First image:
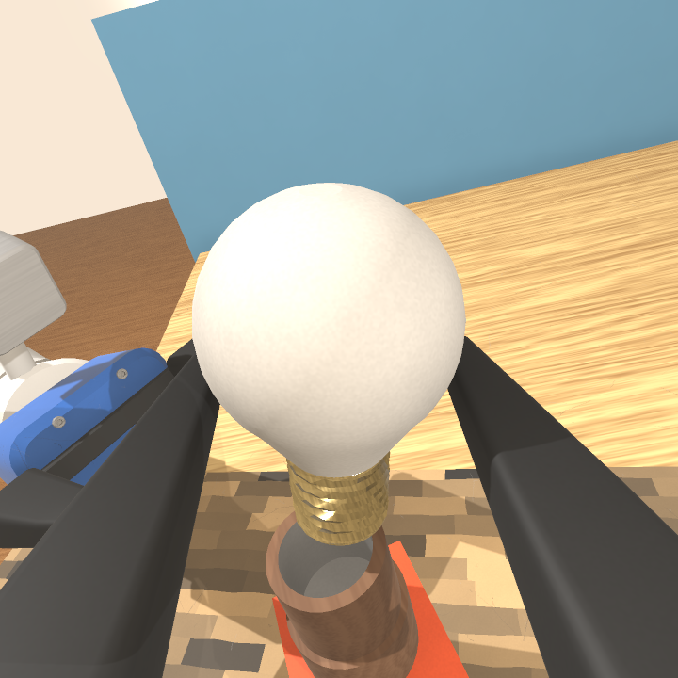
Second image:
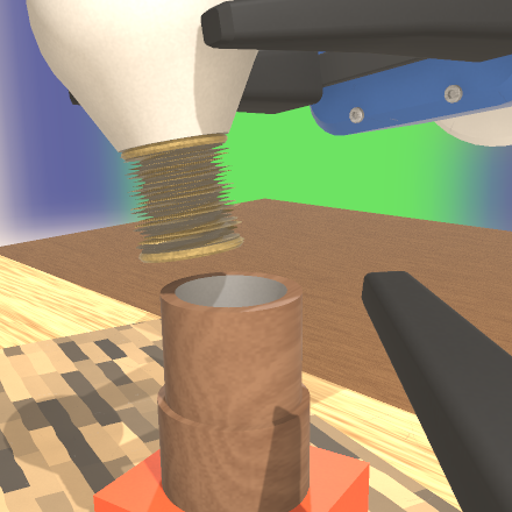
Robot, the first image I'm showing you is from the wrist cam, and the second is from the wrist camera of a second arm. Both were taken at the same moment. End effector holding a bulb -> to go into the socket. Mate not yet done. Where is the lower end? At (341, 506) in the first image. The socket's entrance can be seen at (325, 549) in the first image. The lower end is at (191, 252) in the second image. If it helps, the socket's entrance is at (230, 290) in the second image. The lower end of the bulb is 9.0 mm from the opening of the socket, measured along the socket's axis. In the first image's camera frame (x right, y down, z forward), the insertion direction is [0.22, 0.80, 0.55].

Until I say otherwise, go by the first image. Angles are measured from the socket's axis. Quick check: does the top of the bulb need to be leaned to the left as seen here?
Yes.
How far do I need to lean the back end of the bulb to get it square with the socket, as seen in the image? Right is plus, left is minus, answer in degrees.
-10°
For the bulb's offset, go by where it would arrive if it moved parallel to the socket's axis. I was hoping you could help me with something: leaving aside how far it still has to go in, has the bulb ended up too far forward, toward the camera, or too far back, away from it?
back
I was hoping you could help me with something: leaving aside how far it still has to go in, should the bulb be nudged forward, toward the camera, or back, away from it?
forward
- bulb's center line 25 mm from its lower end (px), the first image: (337, 438)
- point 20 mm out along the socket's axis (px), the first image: (306, 503)
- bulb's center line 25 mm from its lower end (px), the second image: (174, 146)
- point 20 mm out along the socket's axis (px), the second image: (228, 206)
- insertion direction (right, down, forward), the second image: [0.05, 0.96, 0.27]
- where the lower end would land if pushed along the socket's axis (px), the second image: (193, 289)
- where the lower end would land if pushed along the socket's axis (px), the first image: (348, 525)
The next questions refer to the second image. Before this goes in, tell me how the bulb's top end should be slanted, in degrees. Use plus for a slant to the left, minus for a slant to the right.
-7°
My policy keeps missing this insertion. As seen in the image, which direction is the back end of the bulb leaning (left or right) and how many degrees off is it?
Left, 7 degrees
